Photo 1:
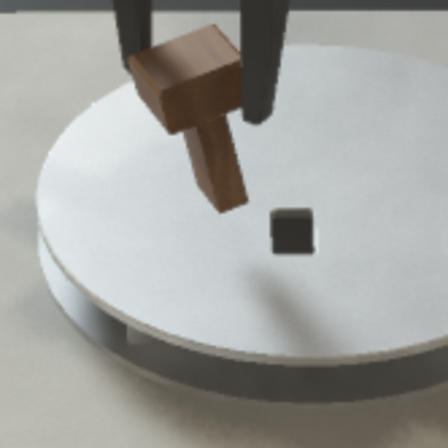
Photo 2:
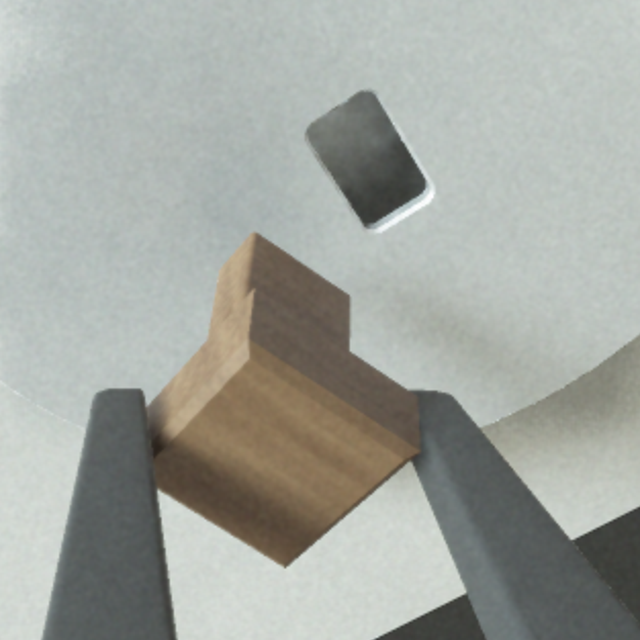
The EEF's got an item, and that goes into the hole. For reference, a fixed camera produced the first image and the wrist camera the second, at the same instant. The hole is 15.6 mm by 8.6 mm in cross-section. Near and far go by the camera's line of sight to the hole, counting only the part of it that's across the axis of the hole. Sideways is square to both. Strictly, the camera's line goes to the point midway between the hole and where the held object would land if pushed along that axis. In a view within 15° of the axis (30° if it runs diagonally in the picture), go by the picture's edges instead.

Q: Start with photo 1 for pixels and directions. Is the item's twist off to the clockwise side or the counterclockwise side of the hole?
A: counterclockwise
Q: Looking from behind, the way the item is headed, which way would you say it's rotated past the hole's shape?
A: Counterclockwise.
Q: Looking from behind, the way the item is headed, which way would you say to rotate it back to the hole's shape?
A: Clockwise.
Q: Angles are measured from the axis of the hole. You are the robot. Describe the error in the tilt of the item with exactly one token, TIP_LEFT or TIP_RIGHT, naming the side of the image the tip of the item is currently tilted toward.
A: TIP_RIGHT
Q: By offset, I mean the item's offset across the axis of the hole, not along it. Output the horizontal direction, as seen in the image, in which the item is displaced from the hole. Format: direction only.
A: left
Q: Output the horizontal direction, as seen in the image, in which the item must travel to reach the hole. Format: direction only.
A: right
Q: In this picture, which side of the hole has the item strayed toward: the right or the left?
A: It has strayed toward the left.
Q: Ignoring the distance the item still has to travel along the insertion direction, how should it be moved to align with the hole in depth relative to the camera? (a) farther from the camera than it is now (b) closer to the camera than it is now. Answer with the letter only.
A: a
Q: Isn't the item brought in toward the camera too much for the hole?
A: Yes
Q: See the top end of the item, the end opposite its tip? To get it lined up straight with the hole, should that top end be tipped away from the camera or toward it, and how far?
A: Toward the camera, 2 degrees.
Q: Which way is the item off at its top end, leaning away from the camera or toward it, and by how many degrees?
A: Away from the camera, 2°
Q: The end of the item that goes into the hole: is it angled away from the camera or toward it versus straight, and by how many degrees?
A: Toward the camera, 2°
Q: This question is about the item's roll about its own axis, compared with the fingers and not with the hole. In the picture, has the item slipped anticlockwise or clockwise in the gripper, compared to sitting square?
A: clockwise
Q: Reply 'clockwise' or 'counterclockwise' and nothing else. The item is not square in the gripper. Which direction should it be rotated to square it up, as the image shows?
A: counterclockwise
